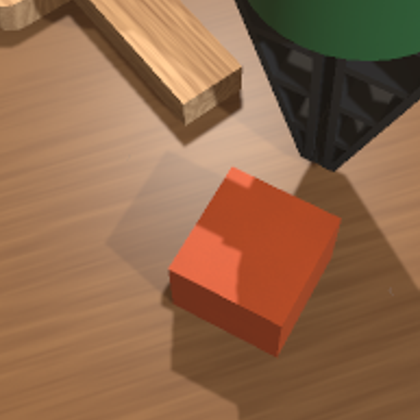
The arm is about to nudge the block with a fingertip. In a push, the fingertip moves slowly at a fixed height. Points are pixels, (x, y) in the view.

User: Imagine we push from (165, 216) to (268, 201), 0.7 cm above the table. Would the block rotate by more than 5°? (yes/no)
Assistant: yes

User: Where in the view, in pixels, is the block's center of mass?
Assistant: (254, 262)
